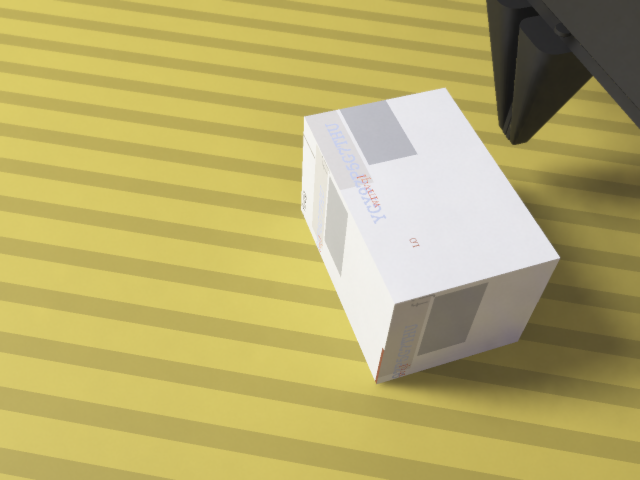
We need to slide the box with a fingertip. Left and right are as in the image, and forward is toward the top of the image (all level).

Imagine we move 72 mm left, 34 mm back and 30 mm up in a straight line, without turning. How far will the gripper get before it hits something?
About 24 mm
